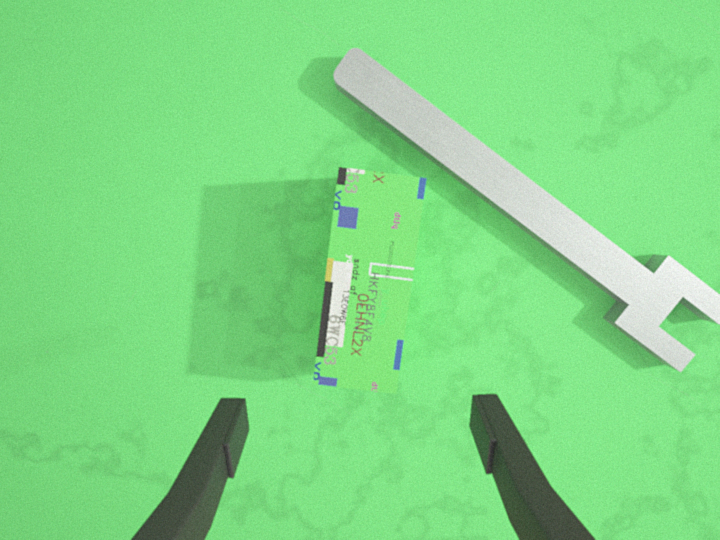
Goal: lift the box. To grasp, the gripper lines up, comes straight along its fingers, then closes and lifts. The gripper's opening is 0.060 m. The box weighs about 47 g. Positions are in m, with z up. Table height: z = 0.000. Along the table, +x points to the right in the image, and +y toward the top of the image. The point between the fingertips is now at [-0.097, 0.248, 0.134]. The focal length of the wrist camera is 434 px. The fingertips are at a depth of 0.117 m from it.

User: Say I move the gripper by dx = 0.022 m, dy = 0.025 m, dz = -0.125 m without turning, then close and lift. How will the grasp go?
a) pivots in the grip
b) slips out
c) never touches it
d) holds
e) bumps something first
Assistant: e

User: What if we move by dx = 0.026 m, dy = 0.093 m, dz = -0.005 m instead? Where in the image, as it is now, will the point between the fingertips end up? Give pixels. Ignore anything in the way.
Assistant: [460, 57]
